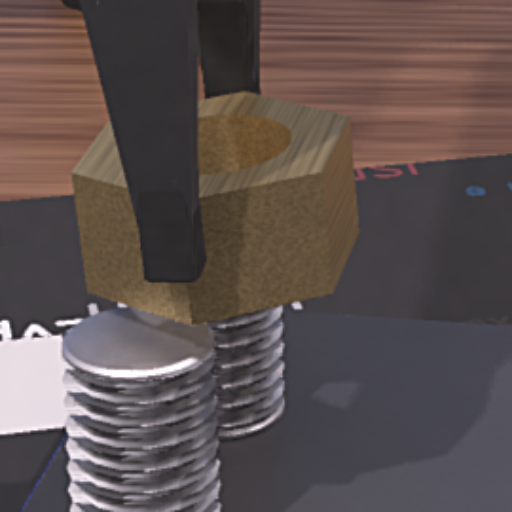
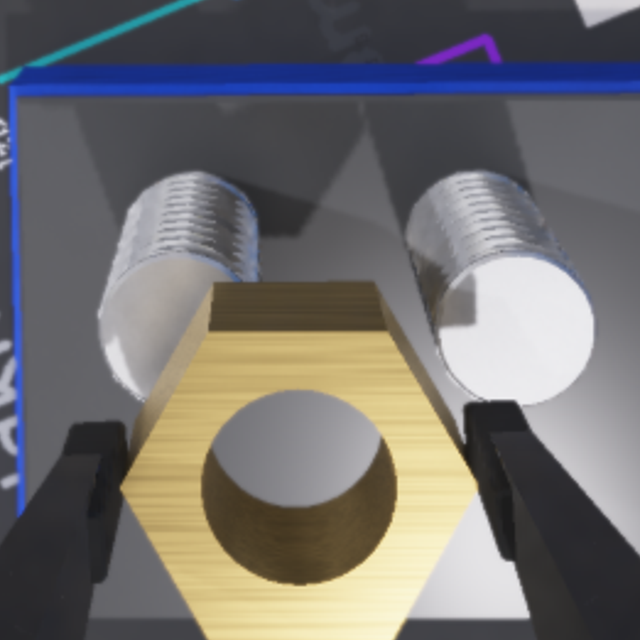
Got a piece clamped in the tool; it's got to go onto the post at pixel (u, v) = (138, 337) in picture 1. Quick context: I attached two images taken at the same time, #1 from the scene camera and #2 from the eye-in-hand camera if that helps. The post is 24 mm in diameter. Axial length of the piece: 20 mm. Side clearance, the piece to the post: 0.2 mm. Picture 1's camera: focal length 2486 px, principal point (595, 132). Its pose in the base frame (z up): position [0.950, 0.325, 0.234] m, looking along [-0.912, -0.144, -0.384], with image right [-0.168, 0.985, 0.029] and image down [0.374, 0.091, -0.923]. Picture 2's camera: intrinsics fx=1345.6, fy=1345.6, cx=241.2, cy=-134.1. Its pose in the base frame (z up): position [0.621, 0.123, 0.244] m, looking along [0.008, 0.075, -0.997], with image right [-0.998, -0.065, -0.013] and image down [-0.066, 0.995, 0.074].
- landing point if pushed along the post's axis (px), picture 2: (293, 400)
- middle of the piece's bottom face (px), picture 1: (226, 263)
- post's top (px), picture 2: (179, 332)
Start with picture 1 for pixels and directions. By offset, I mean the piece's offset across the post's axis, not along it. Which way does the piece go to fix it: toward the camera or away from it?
Toward the camera, 13.1 mm.
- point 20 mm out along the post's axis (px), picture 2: (169, 398)
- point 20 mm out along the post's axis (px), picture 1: (132, 218)
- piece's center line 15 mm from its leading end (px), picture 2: (297, 467)
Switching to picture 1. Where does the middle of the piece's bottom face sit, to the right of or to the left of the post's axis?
right
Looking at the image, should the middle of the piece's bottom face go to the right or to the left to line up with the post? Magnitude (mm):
13.9 mm left
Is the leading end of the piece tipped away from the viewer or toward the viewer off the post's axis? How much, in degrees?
1 degree toward
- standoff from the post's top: 5.5 mm
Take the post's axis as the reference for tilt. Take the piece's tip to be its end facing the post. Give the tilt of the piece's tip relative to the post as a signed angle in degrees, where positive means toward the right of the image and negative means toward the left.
+4°
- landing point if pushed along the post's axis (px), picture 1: (227, 294)
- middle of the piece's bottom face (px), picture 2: (294, 419)
